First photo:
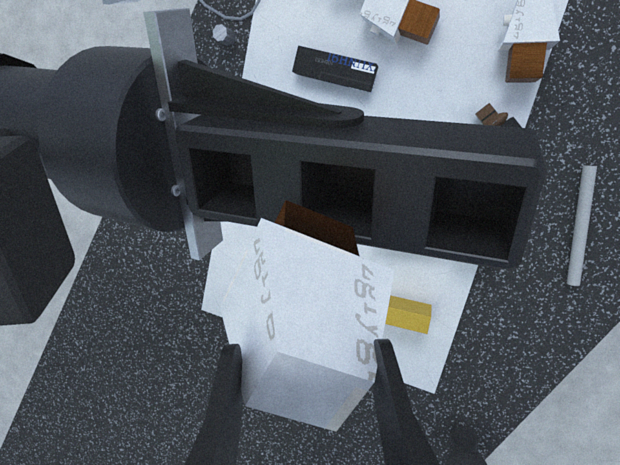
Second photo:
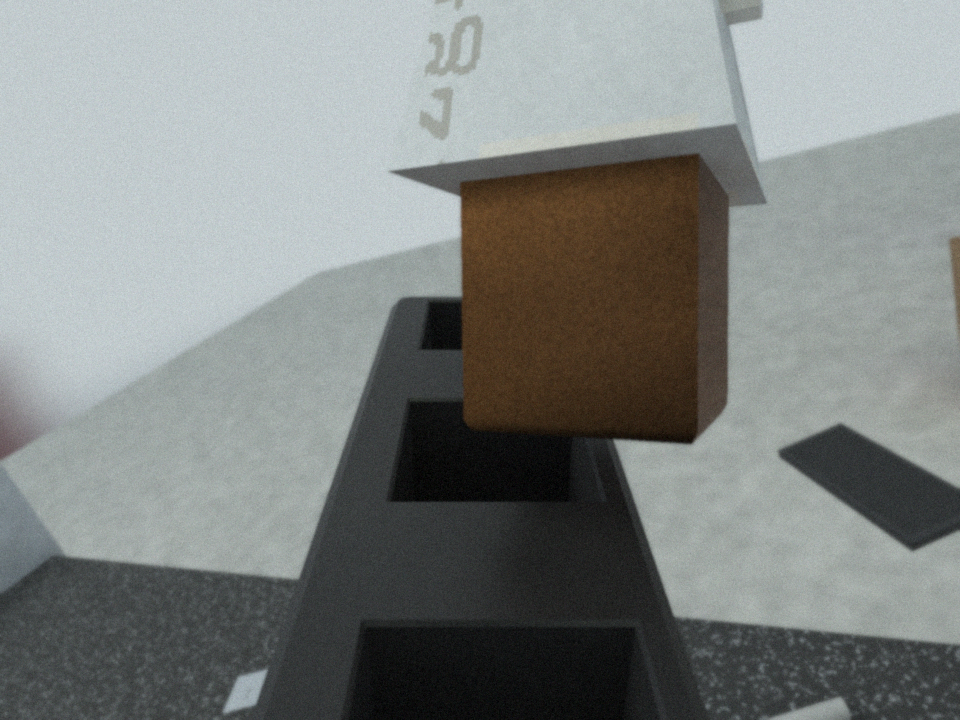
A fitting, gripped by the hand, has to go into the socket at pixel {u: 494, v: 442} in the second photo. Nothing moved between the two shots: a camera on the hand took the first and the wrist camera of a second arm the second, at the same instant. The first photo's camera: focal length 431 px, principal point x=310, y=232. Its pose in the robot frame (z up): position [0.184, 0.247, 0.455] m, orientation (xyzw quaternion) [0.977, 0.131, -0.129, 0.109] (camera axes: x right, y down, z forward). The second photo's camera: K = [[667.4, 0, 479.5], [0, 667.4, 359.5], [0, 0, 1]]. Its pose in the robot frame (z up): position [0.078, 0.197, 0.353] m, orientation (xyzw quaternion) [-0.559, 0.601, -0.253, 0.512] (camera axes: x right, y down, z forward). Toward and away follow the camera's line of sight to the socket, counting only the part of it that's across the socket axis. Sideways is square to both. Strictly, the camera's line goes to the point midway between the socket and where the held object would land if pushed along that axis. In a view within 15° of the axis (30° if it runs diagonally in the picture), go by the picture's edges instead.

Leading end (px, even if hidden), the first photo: x=304, y=241
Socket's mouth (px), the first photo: x=335, y=200
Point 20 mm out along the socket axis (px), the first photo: x=316, y=228
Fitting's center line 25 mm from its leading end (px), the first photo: x=305, y=284
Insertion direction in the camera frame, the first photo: [0.35, -0.49, 0.80]
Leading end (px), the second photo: x=605, y=421
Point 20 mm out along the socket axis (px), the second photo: x=495, y=305
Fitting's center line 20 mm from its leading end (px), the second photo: x=604, y=252
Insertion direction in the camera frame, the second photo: [0.00, 0.91, 0.42]
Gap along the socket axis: 8.5 mm
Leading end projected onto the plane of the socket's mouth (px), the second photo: x=599, y=480
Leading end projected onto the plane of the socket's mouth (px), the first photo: x=312, y=229
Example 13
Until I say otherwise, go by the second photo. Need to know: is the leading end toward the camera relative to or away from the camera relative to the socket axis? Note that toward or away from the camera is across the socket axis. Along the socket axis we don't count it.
Toward
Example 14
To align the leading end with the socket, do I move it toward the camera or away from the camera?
Away
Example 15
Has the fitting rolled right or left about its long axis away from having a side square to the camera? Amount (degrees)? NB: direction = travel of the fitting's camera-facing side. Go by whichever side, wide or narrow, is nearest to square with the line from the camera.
16 degrees left
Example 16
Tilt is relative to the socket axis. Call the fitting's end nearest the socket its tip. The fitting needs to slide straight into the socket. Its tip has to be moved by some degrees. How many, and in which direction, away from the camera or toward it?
22 degrees, away from the camera.
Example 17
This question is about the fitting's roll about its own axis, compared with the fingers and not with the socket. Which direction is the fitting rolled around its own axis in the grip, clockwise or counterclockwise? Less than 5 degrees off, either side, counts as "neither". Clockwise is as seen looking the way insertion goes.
Clockwise
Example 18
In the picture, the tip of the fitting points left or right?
right
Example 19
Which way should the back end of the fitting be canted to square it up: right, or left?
It should be canted right.
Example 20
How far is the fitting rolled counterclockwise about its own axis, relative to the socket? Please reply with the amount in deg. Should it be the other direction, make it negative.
-26
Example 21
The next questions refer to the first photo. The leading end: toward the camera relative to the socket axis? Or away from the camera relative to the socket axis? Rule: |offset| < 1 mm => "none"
Away
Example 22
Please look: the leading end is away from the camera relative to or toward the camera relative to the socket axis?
Away
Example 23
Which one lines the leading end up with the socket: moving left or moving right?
Right
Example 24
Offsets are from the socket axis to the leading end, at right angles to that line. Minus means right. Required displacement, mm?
-0.9 mm
